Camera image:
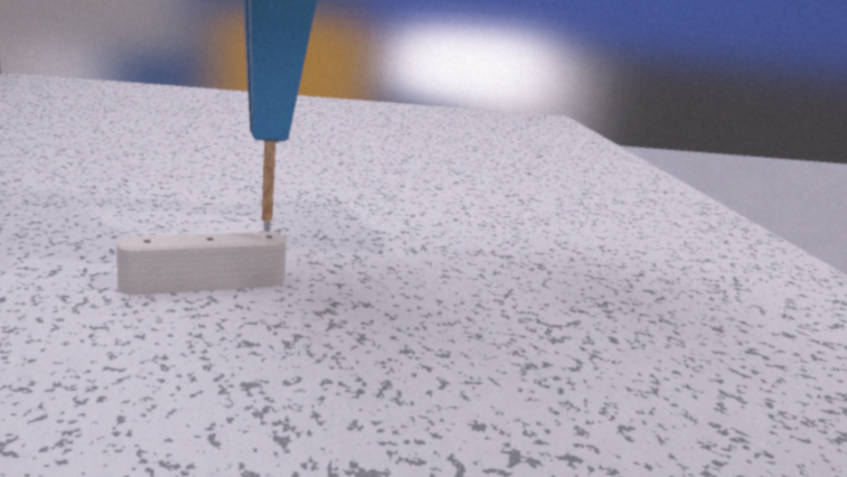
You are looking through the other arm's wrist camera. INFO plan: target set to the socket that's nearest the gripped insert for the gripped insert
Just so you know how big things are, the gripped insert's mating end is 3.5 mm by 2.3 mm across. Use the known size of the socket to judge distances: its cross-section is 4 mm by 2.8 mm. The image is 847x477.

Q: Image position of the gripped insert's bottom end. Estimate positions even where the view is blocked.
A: [266, 230]

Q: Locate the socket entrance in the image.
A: [269, 236]

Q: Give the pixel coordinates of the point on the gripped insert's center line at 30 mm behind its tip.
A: [269, 163]

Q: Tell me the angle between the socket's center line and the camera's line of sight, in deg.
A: 69°

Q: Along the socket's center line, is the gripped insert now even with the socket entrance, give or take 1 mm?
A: No

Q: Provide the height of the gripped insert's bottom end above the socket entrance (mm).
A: 4 mm

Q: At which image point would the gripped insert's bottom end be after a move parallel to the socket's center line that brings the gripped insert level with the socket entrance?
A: [266, 239]

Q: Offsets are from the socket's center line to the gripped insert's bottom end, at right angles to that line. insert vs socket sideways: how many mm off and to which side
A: 1 mm, left

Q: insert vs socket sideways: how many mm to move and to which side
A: 1 mm, right

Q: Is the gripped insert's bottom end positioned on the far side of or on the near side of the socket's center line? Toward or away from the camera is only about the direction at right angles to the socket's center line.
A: Near side

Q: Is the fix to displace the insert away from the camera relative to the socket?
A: Yes

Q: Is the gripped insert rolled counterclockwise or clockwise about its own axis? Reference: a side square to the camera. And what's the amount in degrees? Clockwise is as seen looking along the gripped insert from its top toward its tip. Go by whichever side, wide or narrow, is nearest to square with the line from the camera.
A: Unclear from this view: somewhere between 6° clockwise and 58° counterclockwise. I'd look again from closer, or from another side.

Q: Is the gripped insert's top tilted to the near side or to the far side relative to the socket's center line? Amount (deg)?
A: 0°

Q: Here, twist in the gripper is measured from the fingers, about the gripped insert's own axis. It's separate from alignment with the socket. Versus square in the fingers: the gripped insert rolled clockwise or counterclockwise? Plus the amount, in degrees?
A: Can't tell exactly from this view: probably between 45° clockwise and 20° counterclockwise. I'd look again from closer, or from another side.

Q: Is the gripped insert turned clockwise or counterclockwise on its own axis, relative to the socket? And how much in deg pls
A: Unclear from this view: somewhere between 57° clockwise and 8° counterclockwise. I'd look again from closer, or from another side.
